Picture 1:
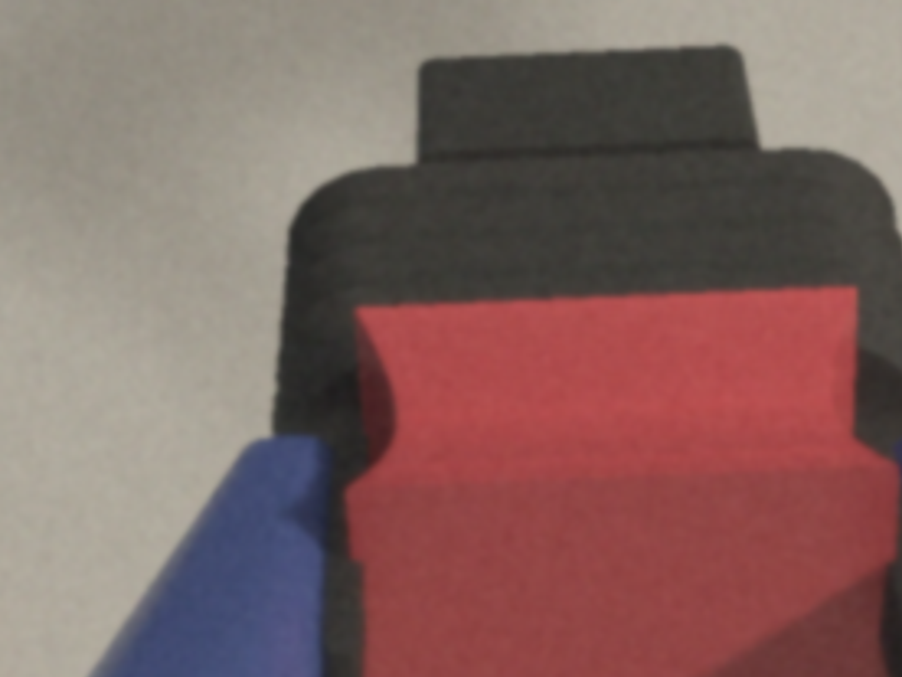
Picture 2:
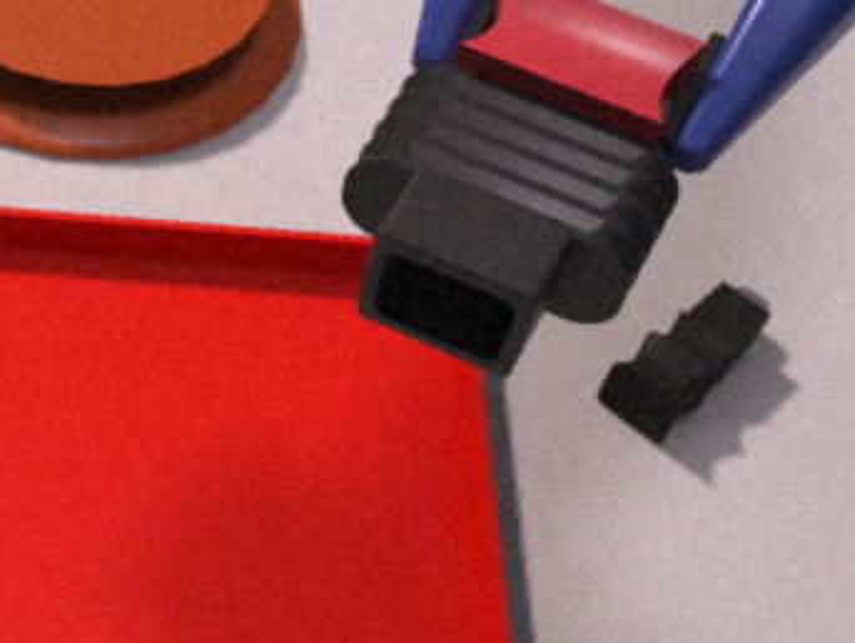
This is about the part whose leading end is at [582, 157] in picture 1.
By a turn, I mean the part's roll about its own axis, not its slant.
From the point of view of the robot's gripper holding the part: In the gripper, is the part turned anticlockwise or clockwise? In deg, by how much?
3° anticlockwise
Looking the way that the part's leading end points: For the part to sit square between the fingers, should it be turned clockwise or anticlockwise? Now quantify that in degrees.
3° clockwise
